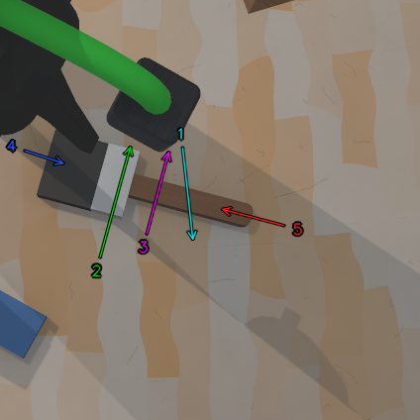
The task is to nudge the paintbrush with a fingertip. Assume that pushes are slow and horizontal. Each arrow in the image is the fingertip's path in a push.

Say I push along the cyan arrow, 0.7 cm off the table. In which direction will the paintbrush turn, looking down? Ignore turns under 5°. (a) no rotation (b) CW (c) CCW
b
